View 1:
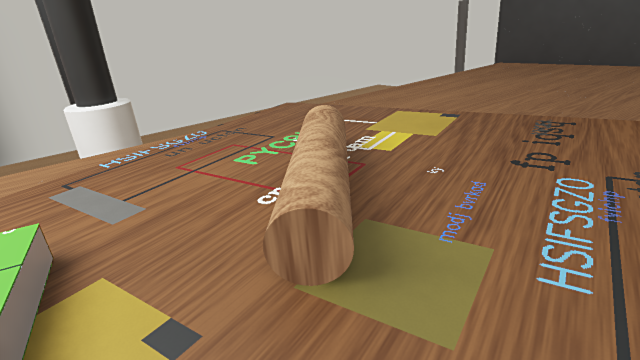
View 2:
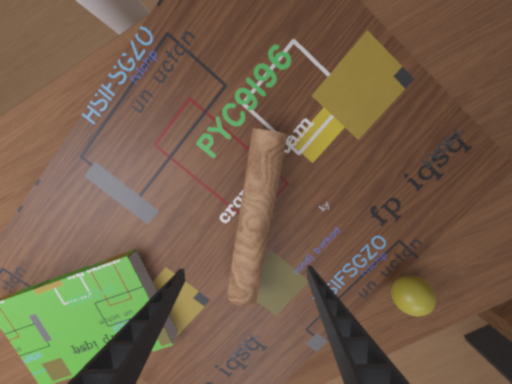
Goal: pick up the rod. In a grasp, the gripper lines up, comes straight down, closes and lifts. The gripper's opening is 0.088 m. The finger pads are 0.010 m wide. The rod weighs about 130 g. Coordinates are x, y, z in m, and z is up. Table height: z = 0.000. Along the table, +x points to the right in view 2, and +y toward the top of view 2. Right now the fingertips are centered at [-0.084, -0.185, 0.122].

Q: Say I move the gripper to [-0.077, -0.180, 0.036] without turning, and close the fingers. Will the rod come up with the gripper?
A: No

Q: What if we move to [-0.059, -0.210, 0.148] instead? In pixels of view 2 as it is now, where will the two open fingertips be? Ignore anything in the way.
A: [214, 333] and [354, 330]

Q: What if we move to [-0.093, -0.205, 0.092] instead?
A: [186, 276] and [288, 274]

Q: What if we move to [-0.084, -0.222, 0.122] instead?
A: [187, 319] and [304, 316]

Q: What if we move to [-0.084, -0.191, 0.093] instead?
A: [195, 262] and [299, 260]

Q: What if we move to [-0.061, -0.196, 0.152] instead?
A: [208, 318] and [353, 315]

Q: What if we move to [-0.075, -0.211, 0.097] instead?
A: [205, 286] and [310, 284]

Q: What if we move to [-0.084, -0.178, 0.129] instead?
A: [181, 270] and [309, 267]
